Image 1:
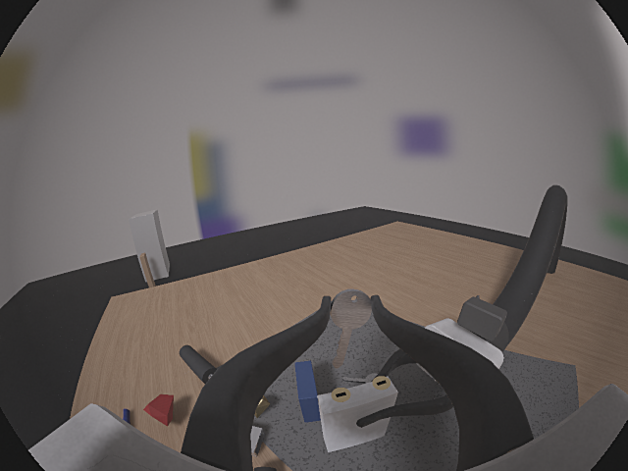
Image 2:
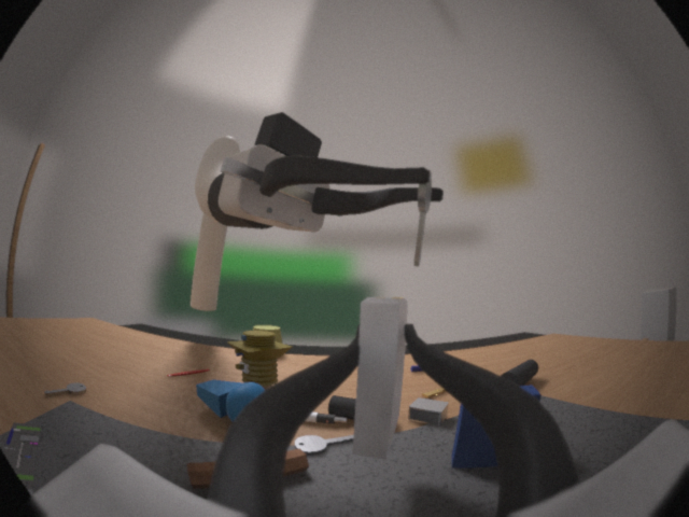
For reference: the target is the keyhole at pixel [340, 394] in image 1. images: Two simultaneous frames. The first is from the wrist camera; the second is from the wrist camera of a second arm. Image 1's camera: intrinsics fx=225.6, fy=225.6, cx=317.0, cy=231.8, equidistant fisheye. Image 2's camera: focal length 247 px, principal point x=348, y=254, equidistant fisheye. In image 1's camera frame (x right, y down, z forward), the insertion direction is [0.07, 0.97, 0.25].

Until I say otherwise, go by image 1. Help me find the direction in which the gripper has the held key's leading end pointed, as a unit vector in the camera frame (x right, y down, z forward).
[-0.18, 0.98, 0.04]

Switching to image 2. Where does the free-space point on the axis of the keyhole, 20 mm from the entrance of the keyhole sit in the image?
x=397, y=261

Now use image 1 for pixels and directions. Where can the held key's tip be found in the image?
x=336, y=367

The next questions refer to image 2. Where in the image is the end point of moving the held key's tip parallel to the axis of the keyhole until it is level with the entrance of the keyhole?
x=415, y=297

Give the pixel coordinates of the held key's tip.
x=416, y=266

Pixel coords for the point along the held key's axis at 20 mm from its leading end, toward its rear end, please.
x=421, y=229

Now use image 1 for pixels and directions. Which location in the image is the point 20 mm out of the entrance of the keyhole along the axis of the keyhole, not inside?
x=340, y=376

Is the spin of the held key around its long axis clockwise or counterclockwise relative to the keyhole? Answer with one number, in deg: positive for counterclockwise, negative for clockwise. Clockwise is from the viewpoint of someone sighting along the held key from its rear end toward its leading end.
-7

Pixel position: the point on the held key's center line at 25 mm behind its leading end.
x=345, y=333

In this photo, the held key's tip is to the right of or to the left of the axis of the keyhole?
Left

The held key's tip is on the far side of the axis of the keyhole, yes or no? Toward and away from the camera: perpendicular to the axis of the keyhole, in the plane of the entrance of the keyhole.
Yes

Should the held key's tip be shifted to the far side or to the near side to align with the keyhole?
Near side

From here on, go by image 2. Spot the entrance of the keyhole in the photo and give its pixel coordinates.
x=396, y=297

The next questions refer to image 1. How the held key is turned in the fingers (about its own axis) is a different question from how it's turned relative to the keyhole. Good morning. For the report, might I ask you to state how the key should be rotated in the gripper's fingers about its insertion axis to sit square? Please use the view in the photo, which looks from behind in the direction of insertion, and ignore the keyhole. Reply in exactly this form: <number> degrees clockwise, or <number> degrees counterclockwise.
12 degrees clockwise

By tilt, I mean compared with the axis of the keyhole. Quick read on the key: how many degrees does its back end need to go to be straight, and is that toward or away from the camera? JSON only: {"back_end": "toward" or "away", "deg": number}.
{"back_end": "toward", "deg": 13}

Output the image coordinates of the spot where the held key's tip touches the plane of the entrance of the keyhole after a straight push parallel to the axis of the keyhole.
x=336, y=382

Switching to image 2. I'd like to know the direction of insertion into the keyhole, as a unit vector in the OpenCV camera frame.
[-0.04, 0.99, -0.16]

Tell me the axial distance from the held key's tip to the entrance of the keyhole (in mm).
17 mm

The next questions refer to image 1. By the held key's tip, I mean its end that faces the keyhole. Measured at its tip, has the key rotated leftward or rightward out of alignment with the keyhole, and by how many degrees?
Leftward, 14°

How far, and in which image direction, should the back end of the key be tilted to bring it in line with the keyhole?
14° to the left
